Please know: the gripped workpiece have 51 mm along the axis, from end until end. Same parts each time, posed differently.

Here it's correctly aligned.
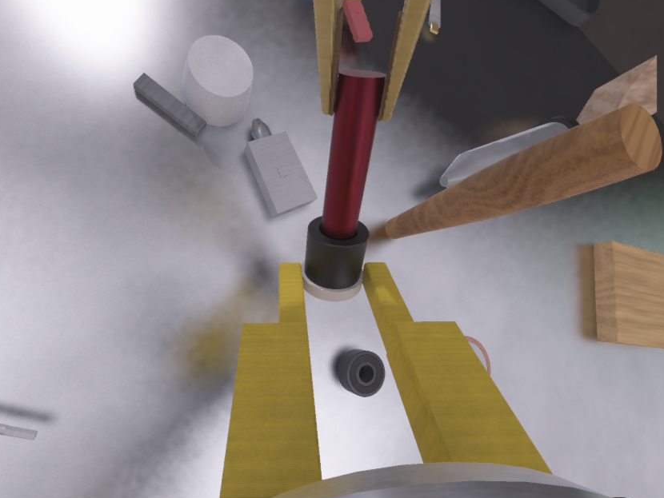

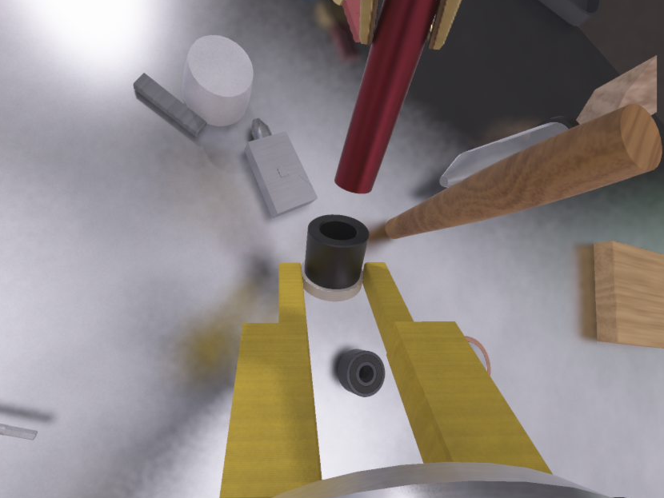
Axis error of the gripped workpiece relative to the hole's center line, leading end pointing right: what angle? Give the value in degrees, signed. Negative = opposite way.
-7.7
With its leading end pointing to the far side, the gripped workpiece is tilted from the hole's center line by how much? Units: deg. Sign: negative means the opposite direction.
0.5
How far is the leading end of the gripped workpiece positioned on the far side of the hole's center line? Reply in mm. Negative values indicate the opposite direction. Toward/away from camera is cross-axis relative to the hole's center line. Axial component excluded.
-0.1
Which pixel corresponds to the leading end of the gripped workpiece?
(353, 184)
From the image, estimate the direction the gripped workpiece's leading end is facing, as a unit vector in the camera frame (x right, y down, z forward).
[-0.17, 0.74, 0.65]

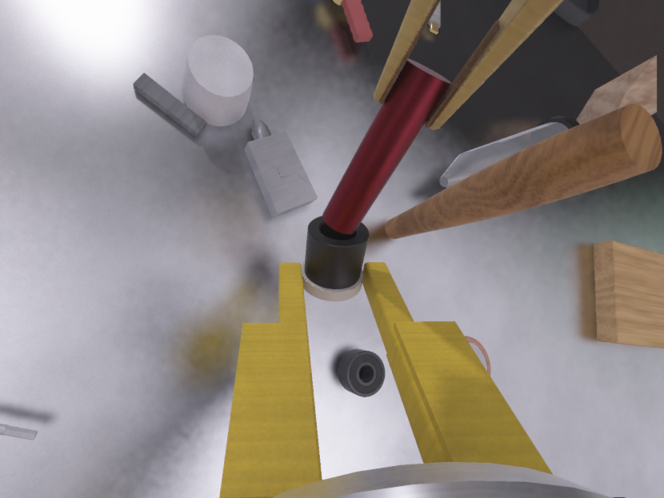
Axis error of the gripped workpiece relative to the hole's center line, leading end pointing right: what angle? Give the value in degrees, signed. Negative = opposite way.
-19.4
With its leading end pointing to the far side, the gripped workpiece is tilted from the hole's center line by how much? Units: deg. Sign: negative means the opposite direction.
1.1
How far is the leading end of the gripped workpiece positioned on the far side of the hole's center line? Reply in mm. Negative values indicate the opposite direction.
-4.1
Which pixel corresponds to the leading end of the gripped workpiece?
(339, 221)
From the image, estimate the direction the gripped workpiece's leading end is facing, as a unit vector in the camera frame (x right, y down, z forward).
[-0.36, 0.67, 0.65]

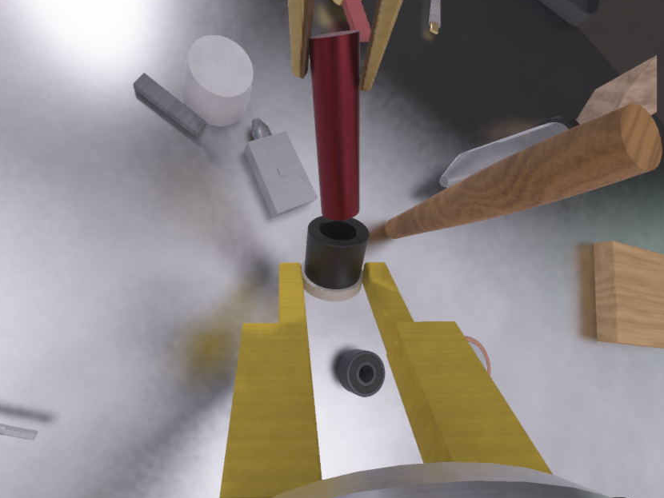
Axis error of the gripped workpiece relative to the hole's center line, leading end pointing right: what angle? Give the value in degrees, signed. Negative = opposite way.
9.5
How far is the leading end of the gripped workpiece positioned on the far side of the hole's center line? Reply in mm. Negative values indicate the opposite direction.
-3.5
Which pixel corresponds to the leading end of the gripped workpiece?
(340, 210)
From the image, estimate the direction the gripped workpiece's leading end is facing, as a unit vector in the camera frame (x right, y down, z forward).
[0.12, 0.78, 0.62]

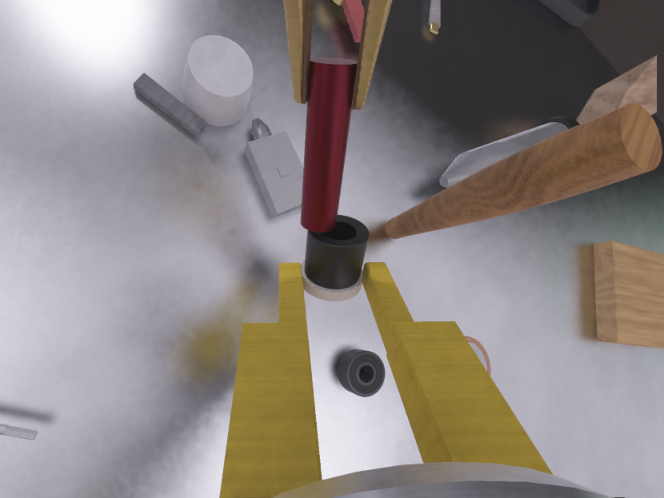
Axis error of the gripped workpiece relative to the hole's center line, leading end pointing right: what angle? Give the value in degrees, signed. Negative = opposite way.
0.5
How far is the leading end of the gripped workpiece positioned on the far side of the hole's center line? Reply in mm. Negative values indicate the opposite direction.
-2.0
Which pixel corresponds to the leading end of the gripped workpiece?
(318, 222)
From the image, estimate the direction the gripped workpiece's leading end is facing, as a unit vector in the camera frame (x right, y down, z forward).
[-0.03, 0.77, 0.63]

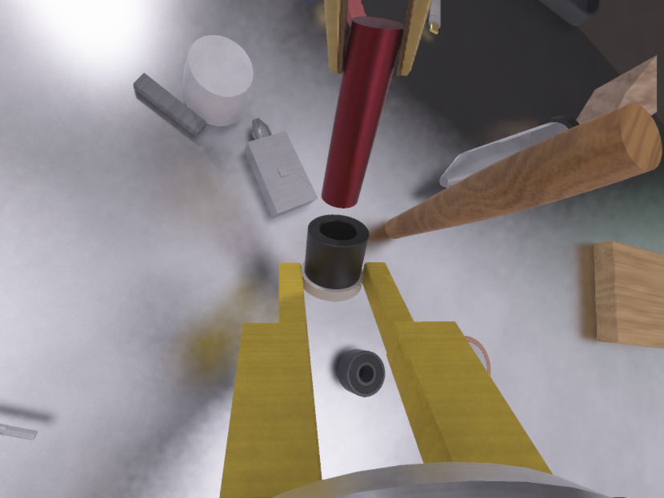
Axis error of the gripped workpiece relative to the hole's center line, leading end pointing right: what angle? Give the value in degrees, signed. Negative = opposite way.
-3.7
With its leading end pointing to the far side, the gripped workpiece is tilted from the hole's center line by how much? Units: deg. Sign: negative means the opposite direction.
7.2
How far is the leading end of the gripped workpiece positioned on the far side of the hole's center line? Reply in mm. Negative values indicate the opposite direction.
1.3
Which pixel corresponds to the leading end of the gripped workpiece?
(339, 197)
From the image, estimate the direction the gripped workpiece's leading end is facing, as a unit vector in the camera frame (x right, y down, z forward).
[-0.08, 0.68, 0.73]

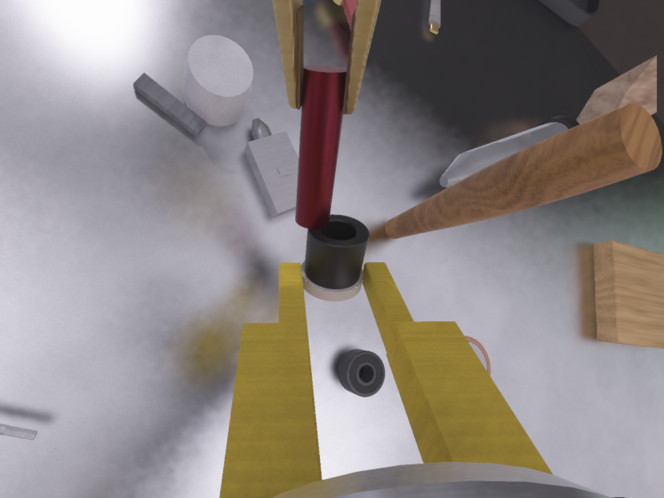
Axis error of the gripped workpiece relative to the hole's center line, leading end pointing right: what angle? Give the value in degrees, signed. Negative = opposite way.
0.0
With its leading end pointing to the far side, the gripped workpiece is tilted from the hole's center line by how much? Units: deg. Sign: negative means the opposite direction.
0.0
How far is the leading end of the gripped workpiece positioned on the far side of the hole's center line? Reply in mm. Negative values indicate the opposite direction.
4.3
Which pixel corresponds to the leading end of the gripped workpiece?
(312, 220)
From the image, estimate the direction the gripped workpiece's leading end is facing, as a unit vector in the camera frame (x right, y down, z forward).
[-0.04, 0.77, 0.63]

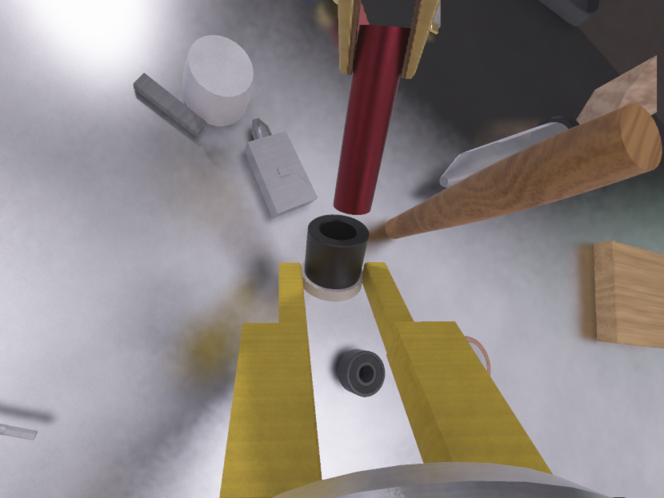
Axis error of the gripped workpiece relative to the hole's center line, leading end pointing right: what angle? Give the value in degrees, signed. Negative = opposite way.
-0.5
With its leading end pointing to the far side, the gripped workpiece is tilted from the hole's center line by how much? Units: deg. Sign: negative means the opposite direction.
-3.5
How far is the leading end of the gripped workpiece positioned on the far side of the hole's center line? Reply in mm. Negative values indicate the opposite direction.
-2.1
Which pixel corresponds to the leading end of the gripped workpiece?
(351, 206)
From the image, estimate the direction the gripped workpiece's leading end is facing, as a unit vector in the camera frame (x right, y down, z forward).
[-0.06, 0.81, 0.59]
